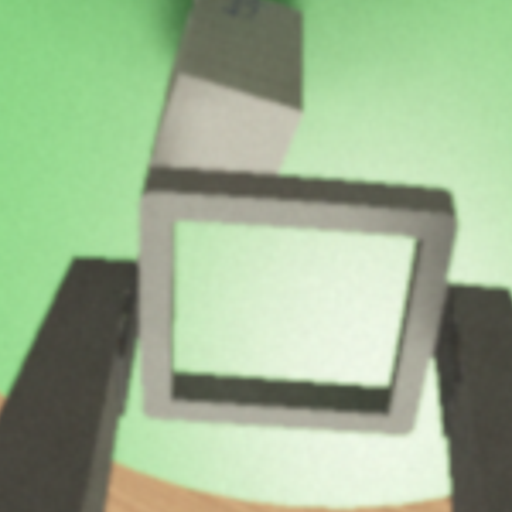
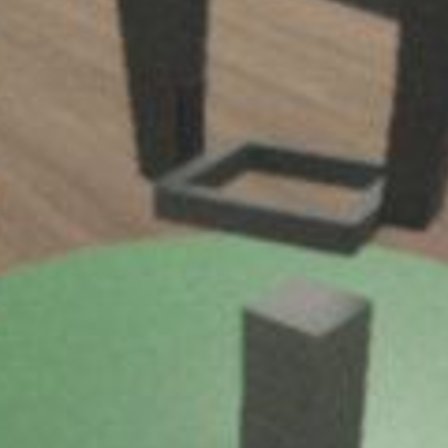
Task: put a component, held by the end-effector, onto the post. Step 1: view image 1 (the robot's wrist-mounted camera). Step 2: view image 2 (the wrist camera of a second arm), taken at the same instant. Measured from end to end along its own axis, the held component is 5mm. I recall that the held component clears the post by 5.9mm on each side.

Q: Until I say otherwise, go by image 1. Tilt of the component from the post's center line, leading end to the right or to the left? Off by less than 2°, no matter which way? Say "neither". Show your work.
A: Leading end at [289, 294]
10 mm back along its center line: [288, 352]
If it were straight, that would be at [288, 347]
The difference has a component of 0.1 px to the left
At about 9.2 px/mm, that's 0.1 / 9.2 = 0.0 mm
Its back end leans asin(0.0 / 10) = 0° that way
Answer: neither
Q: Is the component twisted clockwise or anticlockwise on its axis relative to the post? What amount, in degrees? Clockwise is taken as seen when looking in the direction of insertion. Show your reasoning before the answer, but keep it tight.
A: Across its leading end, its midline runs from [145, 284] to [432, 305]
Matched to the post, that would run from [150, 254] to [421, 333]
So it's rolled about 15° anticlockwise
Answer: 15° anticlockwise
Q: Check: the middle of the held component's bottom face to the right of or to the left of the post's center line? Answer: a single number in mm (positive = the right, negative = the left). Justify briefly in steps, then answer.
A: Leading end at [289, 294], post at [222, 147]
Gap along the axis ≈ 9.0 mm
Pushed straight on, it lands at [290, 252]
Its miss has a component of 74.8 px to the right
Scale that way ≈ 8.46 px/mm
Offset = 74.8 / 8.46 = 8.8 mm
Answer: 8.8
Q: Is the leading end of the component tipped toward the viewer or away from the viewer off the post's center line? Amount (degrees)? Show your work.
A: Leading end at [289, 294]
10 mm back along its center line: [288, 352]
If it were straight, that would be at [288, 347]
The difference has a component of 5.4 px away from the viewer
At about 7.29 px/mm, that's 5.4 / 7.29 = 0.7 mm
Its back end leans asin(0.7 / 10) = 4° that way, so its leading end points toward the viewer
Answer: 4° toward
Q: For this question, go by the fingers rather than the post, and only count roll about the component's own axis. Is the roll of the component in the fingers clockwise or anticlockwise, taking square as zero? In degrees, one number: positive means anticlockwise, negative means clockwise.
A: 0
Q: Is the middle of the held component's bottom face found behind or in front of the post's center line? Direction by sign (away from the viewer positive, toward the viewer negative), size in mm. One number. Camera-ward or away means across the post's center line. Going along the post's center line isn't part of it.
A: 13.8
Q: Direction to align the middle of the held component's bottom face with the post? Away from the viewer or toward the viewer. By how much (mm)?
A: 13.8 mm toward
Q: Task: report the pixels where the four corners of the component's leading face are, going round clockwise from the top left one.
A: [144, 163], [456, 186], [411, 407], [146, 388]
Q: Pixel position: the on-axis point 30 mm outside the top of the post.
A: [203, 296]
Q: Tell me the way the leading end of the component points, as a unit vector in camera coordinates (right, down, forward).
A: [0.06, -0.70, 0.71]
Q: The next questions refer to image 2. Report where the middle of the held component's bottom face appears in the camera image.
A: [289, 206]
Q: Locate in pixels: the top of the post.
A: [307, 303]
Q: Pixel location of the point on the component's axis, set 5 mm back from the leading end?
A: [291, 177]
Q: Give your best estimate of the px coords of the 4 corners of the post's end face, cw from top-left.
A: [240, 305], [298, 272], [373, 300], [318, 336]
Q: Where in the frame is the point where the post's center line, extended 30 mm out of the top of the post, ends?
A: [315, 114]
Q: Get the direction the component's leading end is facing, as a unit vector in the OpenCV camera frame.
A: [-0.05, 0.90, 0.44]
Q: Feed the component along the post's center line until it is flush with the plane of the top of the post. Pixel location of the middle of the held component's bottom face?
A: [287, 256]
